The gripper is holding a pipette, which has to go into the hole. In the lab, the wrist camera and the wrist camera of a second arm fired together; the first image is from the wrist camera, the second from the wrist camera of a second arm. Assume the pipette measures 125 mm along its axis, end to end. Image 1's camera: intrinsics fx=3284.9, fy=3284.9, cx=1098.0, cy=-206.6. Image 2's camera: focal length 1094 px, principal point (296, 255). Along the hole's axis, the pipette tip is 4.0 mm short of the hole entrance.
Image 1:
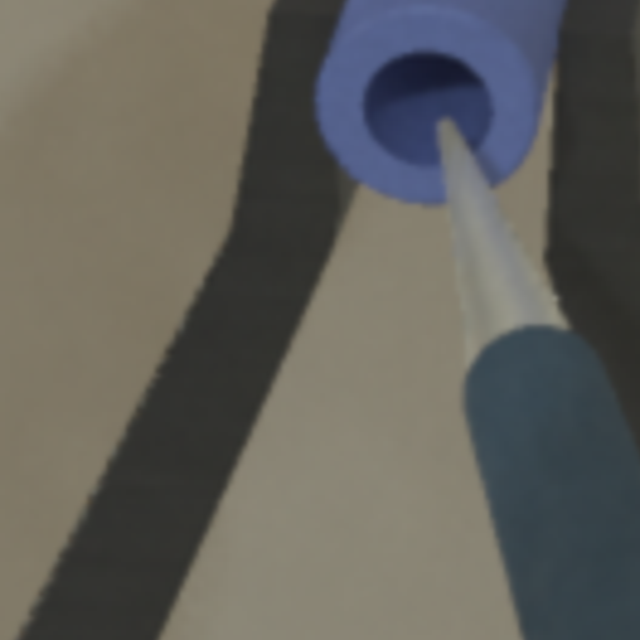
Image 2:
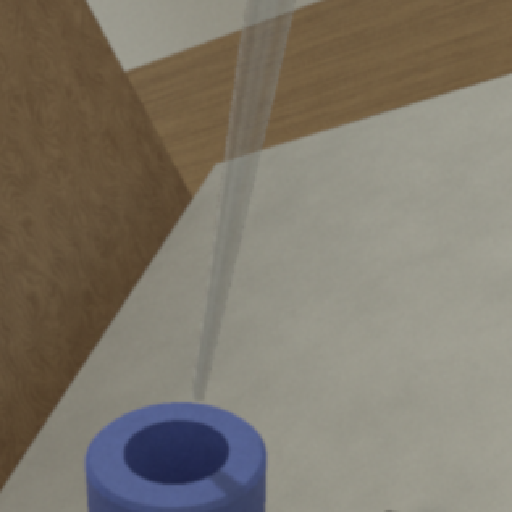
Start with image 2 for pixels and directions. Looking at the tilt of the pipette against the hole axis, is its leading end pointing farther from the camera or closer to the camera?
Closer
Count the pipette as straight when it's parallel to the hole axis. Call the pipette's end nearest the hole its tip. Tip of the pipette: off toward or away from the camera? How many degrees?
Toward, 15°
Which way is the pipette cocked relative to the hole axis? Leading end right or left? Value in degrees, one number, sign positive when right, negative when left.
-11
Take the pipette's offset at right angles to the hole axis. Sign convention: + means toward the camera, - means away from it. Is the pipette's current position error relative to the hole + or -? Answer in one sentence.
The error is -.
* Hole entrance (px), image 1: (428, 109)
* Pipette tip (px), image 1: (446, 127)
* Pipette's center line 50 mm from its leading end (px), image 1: (526, 368)
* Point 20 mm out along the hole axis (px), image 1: (380, 271)
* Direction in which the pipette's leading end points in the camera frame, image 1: [-0.26, -0.12, 0.96]
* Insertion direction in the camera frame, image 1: [-0.06, -0.36, 0.93]
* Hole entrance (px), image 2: (176, 451)
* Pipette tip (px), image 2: (197, 398)
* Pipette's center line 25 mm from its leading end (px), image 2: (260, 57)
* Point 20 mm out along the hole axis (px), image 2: (171, 204)
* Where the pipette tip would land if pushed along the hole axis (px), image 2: (197, 443)
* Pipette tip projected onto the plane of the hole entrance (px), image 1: (454, 97)
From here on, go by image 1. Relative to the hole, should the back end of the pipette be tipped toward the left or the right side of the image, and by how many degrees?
Toward the left side, 7 degrees
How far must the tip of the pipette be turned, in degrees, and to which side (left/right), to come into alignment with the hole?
7 degrees, right
